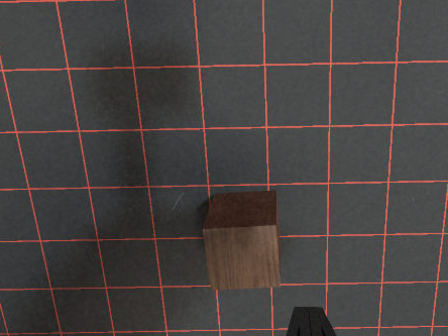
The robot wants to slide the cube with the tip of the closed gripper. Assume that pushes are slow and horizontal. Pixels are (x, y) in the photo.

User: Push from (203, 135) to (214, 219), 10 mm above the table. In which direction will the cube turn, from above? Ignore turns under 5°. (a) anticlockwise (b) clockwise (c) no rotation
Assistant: a
